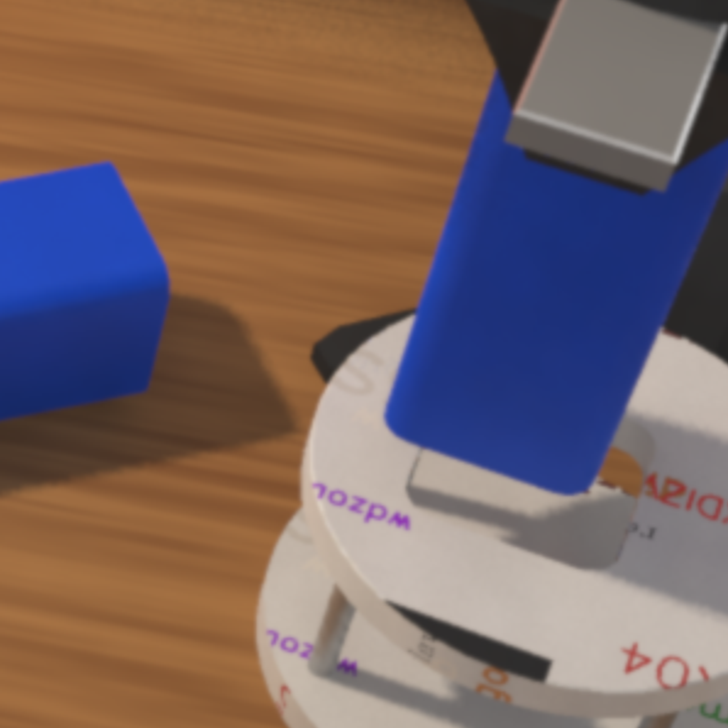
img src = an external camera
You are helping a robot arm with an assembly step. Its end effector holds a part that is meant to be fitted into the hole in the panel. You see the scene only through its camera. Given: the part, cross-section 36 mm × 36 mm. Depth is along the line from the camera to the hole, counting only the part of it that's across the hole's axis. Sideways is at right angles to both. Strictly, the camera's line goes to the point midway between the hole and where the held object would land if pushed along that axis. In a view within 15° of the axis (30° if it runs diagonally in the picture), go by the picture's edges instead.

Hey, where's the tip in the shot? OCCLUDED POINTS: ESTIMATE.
x=509, y=391
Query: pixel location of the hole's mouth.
x=531, y=467
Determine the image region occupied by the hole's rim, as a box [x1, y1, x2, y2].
[396, 360, 663, 581]
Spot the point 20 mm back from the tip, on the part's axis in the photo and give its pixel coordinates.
x=538, y=315
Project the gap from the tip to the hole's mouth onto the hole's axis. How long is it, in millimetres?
16 mm
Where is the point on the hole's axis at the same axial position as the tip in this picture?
x=556, y=405
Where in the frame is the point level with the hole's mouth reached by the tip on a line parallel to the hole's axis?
x=486, y=453
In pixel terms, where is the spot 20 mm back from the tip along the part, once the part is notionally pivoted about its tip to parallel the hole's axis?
x=540, y=311
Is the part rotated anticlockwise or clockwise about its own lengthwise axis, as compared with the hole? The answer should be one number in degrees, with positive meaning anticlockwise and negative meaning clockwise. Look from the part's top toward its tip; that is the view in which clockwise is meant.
0
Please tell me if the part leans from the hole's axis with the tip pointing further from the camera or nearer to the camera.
Further
